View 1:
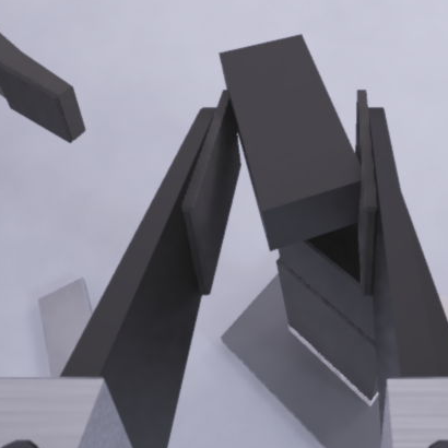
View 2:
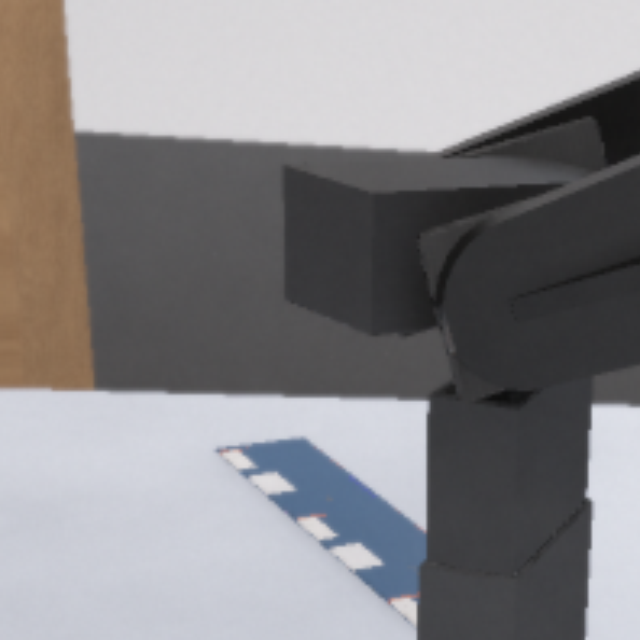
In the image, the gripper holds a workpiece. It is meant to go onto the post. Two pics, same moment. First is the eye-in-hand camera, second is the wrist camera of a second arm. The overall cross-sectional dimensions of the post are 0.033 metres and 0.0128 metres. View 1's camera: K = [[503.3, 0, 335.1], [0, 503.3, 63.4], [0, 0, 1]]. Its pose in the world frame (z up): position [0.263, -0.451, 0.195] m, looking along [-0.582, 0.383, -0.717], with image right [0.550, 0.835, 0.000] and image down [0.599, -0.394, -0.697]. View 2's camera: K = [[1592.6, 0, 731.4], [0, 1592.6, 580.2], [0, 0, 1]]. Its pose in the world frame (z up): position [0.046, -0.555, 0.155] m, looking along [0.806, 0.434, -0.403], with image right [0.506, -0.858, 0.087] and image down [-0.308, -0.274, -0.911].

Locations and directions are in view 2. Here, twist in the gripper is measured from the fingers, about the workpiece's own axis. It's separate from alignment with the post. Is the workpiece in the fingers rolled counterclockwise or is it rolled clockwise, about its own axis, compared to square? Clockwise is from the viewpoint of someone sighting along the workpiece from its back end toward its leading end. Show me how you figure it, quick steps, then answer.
Across its leading end, its midline runs from (326, 319) to (572, 290)
Square in the fingers, that would run from (305, 306) to (597, 302)
So it's rolled about 20° counterclockwise
So: Counterclockwise
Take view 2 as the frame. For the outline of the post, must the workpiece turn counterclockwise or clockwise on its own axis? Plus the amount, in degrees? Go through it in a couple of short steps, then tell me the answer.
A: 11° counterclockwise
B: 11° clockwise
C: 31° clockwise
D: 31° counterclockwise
Across its leading end, its midline runs from (326, 319) to (572, 290)
Matched to the post, that would run from (394, 335) to (511, 277)
So it's rolled about 31° clockwise
So: D
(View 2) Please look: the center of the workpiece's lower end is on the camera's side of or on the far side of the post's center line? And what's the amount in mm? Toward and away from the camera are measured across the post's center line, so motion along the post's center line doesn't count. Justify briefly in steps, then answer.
View 2: leading end at (457, 303), post at (516, 370)
View 1: leading end at (289, 156), post at (345, 238)
Let g be the gap along the axis, d the offset away from view 2's camera, and s the offset to the right in view 2
s ≈ -8.1 mm
In view 2 it looks 8.2 mm out along the axis: 0.96 g + 0.29 d + 0.01 s = 8.2
In view 1 it looks -12.9 mm across the axis (right is positive): 0.96 d - 0.28 s = -12.9
Solving: g = 13.4 mm, d = -15.8 mm
So: Camera's side, 15.8 mm
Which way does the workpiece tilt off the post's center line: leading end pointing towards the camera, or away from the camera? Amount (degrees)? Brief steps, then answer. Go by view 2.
Leading end at (457, 303)
10 mm back along its center line: (460, 226)
If it were straight, that would be at (459, 226)
The difference has a component of 0.4 px away from the camera
At about 1.67 px/mm, that's 0.4 / 1.67 = 0.2 mm
Its back end leans asin(0.2 / 10) = 1° that way, so its leading end points towards the camera
So: Towards, 1°
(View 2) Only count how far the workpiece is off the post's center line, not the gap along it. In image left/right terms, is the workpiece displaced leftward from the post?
Yes
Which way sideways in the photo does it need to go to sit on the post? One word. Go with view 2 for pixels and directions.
right
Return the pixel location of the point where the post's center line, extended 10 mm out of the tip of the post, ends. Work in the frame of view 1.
(345, 217)
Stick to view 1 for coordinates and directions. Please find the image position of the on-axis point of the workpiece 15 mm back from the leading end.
(285, 114)
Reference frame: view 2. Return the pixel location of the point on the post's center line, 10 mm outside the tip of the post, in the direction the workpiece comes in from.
(518, 301)
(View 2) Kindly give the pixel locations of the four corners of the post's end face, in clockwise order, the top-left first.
(427, 395), (514, 336), (595, 349), (518, 410)
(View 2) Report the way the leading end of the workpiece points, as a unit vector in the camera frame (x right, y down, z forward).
[-0.10, 0.92, 0.38]
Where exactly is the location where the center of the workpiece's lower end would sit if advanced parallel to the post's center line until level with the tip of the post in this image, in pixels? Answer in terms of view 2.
(456, 402)
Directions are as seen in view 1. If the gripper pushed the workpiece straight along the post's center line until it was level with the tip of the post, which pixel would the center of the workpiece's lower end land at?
(292, 187)
